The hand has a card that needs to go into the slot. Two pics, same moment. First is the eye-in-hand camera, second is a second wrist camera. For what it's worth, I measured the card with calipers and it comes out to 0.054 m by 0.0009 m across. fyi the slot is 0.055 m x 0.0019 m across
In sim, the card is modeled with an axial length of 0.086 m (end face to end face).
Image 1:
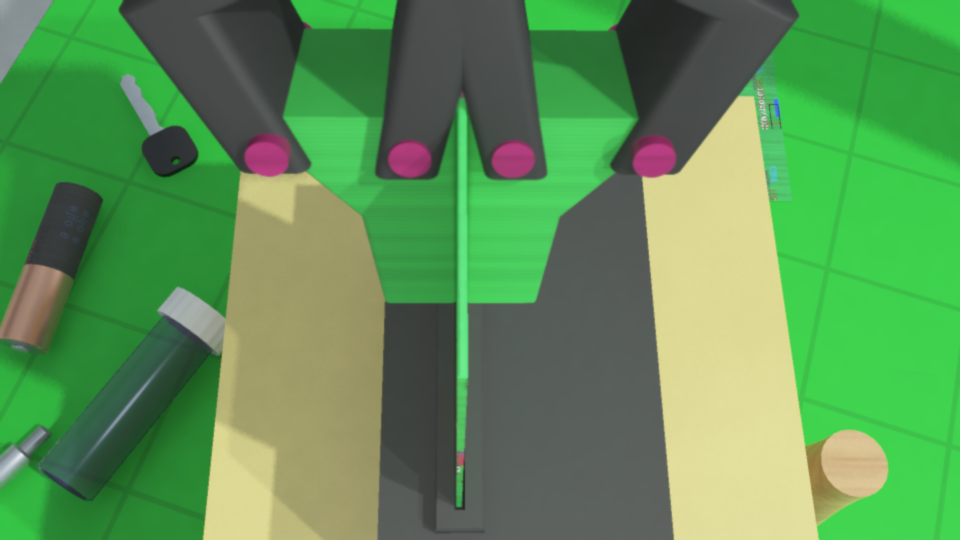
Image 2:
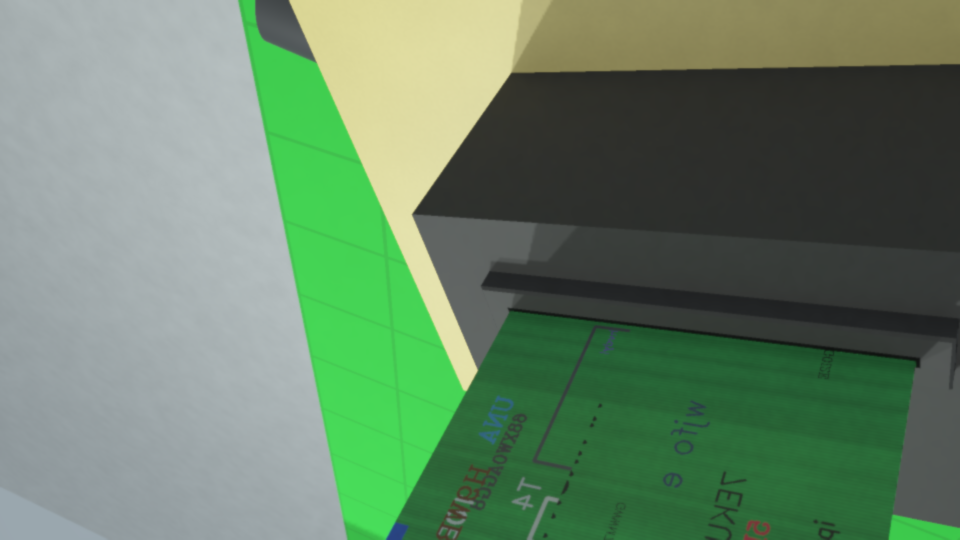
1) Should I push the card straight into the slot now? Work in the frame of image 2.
Yes. It's lined up and straight, so push it straight in.
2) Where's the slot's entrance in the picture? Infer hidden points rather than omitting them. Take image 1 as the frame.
(459, 361)
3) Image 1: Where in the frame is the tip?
(458, 361)
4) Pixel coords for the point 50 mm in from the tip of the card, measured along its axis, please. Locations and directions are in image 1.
(460, 258)
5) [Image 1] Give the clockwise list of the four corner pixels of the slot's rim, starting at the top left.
(454, 232), (463, 232), (464, 507), (454, 507)
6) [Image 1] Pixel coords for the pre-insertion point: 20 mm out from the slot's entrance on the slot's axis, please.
(459, 328)
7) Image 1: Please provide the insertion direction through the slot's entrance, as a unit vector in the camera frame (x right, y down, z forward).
[-0.03, 0.38, 0.92]
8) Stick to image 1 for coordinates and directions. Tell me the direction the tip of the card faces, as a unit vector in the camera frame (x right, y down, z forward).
[-0.03, 0.38, 0.92]
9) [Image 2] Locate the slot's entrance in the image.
(691, 334)
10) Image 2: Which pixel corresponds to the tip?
(691, 334)
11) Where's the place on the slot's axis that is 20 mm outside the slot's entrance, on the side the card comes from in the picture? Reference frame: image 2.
(647, 455)
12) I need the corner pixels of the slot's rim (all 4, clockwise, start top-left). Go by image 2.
(510, 307), (916, 357), (915, 367), (513, 316)
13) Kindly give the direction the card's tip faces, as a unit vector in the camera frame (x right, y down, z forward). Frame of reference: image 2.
[0.41, -0.68, 0.61]
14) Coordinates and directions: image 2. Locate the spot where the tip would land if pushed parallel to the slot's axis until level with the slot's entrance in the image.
(691, 334)
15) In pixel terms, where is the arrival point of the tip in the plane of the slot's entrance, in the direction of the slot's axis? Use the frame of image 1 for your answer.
(458, 361)
